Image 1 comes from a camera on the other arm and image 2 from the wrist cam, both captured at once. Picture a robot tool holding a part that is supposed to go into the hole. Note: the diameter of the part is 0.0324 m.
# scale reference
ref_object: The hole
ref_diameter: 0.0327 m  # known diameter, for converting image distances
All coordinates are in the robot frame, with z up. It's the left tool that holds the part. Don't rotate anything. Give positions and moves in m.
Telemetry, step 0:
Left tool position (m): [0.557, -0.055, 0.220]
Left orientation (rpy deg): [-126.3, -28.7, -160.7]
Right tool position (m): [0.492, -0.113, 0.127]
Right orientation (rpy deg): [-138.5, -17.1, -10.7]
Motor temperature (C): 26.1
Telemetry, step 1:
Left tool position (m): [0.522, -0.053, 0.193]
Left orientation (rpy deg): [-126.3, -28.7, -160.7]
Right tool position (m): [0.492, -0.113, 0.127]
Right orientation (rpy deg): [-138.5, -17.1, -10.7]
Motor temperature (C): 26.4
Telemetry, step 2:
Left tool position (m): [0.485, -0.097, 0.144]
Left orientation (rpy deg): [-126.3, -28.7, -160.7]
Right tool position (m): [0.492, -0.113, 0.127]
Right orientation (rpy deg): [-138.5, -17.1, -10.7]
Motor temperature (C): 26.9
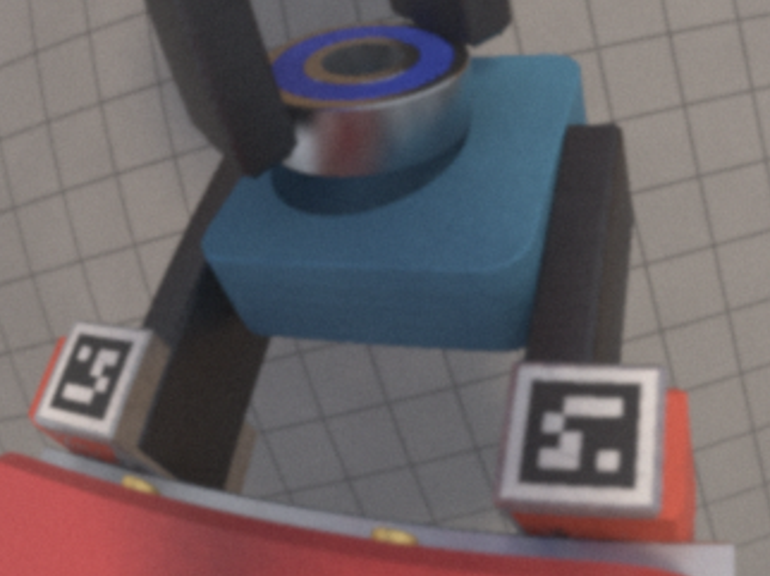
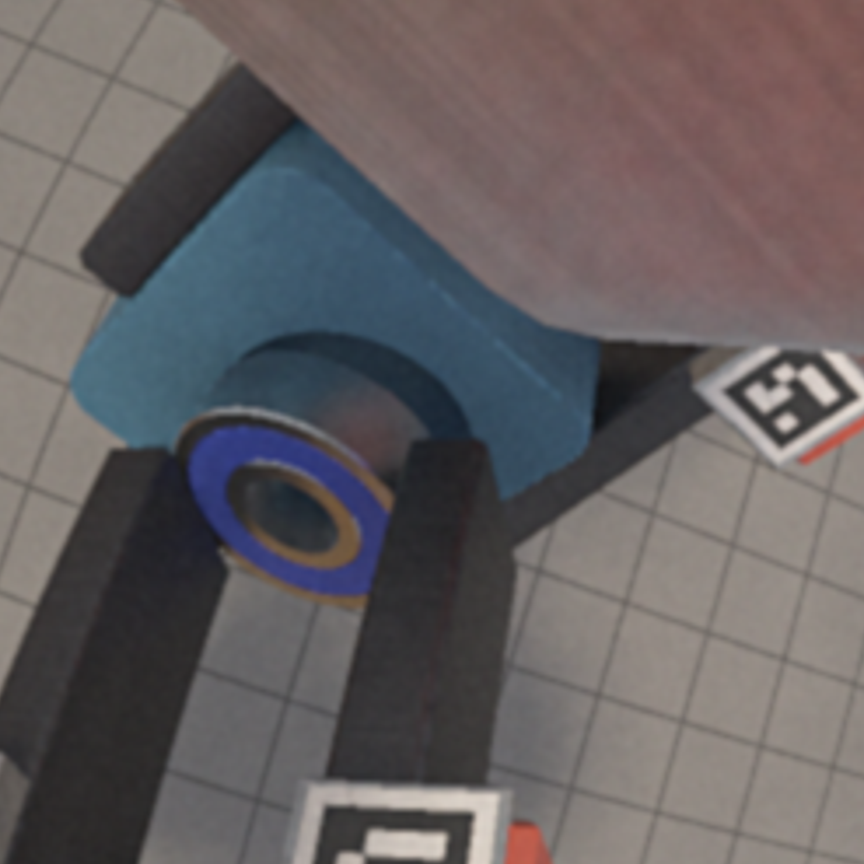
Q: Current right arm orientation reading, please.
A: [-138.5, -17.1, -10.7]
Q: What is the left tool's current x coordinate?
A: 0.485
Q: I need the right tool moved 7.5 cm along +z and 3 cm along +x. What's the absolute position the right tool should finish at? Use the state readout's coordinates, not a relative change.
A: [0.522, -0.113, 0.202]
